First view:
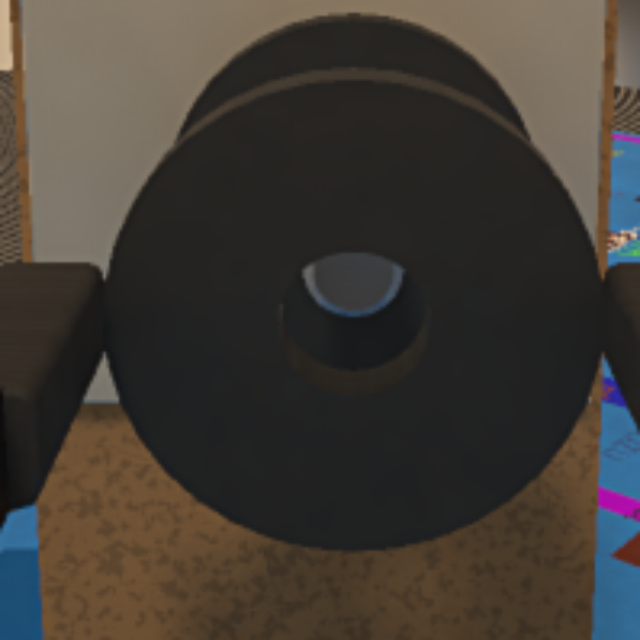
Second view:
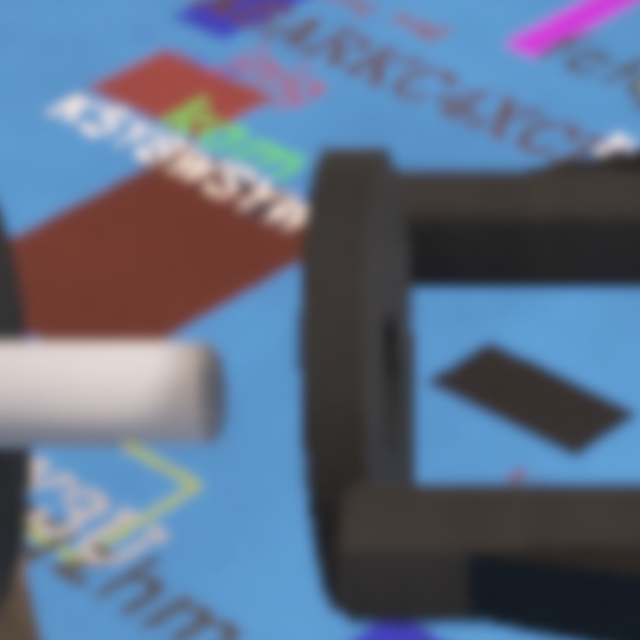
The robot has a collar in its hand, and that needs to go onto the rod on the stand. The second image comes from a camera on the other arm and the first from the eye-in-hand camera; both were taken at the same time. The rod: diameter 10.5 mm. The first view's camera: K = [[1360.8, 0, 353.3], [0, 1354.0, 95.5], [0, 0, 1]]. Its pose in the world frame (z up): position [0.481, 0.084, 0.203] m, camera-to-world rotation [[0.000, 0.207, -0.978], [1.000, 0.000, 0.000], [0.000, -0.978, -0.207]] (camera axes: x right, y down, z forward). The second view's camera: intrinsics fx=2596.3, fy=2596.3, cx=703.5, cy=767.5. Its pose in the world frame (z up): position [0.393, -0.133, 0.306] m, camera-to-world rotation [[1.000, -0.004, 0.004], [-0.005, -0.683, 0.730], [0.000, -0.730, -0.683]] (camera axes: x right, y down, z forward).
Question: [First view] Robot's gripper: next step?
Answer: It's lined up and straight, so push it straight on.
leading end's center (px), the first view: [353, 302]
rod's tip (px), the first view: [353, 273]
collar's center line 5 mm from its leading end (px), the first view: [353, 321]
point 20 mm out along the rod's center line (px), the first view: [353, 346]
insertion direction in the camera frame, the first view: [0.00, -0.21, 0.98]
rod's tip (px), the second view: [219, 393]
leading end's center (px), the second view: [333, 384]
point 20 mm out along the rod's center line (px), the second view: [418, 392]
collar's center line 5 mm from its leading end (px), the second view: [383, 383]
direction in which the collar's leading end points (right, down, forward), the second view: [-1.00, 0.00, 0.00]
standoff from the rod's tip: 12 mm
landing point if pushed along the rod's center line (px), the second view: [218, 384]
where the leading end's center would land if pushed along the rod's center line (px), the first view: [353, 263]
